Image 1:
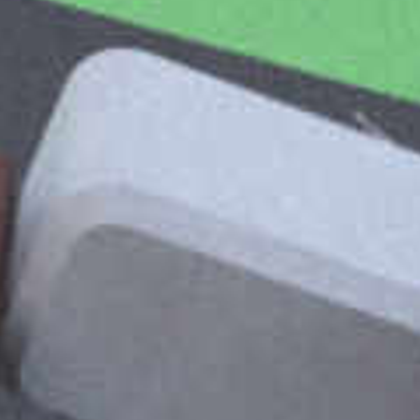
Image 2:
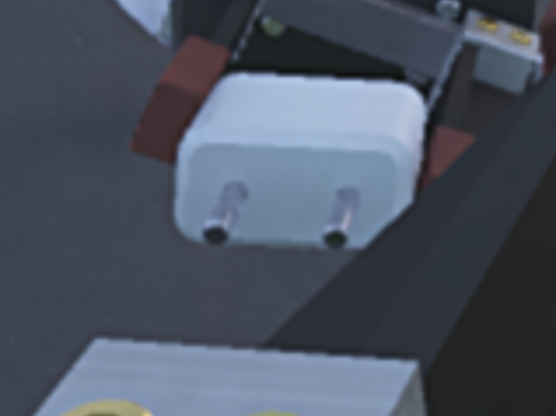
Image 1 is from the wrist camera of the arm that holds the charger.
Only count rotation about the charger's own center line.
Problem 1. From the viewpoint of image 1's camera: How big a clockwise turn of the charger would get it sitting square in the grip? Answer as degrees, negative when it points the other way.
-18
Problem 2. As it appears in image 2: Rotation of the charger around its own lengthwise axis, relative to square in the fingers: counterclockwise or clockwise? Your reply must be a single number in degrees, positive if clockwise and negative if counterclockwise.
-18
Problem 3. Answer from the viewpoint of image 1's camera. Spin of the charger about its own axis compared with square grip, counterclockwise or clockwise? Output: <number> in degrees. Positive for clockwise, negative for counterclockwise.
18
